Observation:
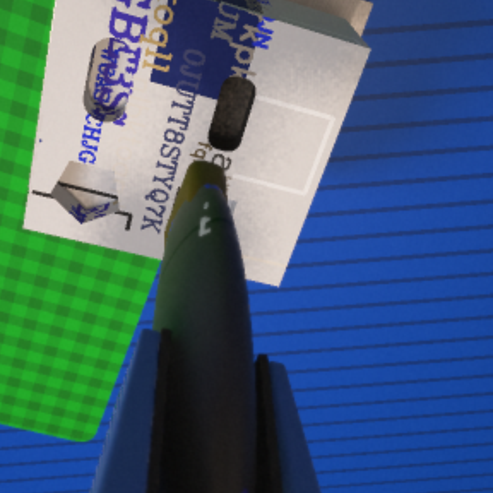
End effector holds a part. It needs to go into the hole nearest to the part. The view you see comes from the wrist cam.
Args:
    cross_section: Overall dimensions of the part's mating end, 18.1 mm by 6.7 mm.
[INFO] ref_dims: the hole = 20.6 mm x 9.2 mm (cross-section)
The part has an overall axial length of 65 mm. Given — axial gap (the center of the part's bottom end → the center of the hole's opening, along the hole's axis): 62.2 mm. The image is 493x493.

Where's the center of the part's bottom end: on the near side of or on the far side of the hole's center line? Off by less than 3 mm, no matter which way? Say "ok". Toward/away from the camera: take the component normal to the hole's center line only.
near side
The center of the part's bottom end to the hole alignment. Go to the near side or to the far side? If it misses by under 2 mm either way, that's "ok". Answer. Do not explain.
far side
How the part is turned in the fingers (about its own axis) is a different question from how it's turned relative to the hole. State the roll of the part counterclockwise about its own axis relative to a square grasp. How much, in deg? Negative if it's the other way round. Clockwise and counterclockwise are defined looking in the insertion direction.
-0.3
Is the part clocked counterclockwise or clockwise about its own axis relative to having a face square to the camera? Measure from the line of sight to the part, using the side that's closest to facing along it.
clockwise
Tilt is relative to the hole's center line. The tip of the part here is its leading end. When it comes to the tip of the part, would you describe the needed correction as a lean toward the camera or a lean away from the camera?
Away
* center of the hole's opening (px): (231,115)
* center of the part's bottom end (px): (194,201)
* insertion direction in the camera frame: [-0.04, -0.52, 0.86]
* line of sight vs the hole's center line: 19.1°
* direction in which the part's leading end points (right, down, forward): [-0.07, -0.64, 0.76]
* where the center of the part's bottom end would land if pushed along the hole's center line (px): (199,94)
